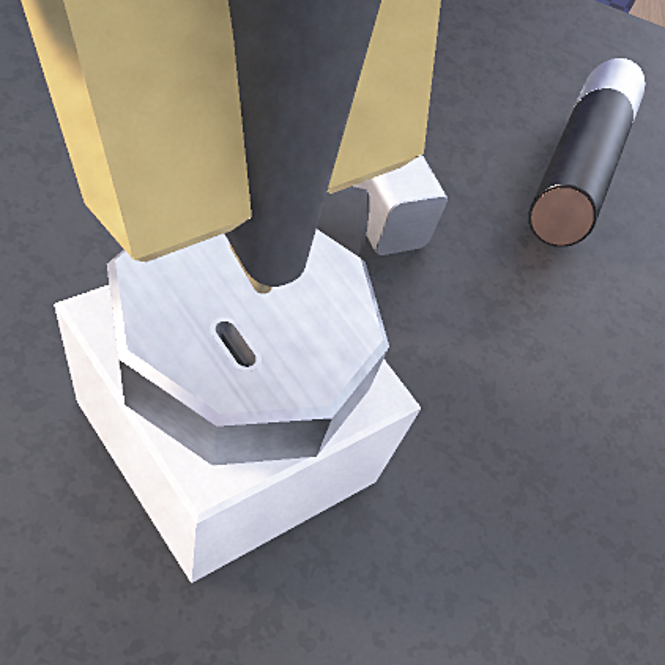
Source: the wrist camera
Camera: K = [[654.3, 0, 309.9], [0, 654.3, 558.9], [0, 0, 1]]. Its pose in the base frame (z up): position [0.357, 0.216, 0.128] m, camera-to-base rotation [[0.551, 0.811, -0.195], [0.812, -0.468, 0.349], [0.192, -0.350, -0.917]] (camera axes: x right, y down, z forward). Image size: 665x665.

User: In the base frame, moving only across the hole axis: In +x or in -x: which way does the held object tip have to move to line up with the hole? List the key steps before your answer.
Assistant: Move right ≈ -0.6 mm, along [0.62, 0.79, 0.00]
Move away from the camera ≈ 3.8 mm, along [-0.79, 0.62, 0.00]
x: -0.6 × 0.62 + 3.8 × -0.79 = -3.4 mm
Final answer: -x
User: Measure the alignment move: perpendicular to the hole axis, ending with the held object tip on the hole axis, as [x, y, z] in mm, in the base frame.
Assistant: [-3.3, 1.9, 0.0]
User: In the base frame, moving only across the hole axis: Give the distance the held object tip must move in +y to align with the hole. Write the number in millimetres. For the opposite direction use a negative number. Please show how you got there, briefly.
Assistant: Move right ≈ -0.6 mm, along [0.62, 0.79, 0.00]
Move away from the camera ≈ 3.8 mm, along [-0.79, 0.62, 0.00]
y: -0.6 × 0.79 + 3.8 × 0.62 = 1.9 mm
Final answer: 1.9
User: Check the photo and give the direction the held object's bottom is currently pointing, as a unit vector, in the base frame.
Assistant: [-0.16, 0.13, -0.98]
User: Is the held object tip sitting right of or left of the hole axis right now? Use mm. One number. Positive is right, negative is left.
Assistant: 0.6
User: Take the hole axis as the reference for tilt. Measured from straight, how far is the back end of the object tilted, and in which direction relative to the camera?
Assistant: 12°, toward the camera
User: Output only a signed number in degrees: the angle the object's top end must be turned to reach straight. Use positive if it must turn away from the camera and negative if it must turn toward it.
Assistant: 12
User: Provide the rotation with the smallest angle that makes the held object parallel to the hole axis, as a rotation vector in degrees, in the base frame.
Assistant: [-7, -9, 0]
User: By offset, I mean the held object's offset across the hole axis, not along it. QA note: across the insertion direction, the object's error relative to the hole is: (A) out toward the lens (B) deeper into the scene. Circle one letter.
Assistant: A
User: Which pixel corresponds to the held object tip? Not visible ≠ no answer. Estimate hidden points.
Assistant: (250, 266)
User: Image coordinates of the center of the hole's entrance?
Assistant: (235, 344)
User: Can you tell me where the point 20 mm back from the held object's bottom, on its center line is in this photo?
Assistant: (268, 142)
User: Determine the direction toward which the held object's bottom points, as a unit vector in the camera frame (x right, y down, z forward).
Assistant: [-0.17, 0.15, 0.97]
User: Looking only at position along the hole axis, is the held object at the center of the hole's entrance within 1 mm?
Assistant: No
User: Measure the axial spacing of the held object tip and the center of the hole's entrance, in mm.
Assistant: 19.7
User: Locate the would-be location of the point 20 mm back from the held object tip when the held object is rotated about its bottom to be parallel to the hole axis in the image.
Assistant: (273, 108)
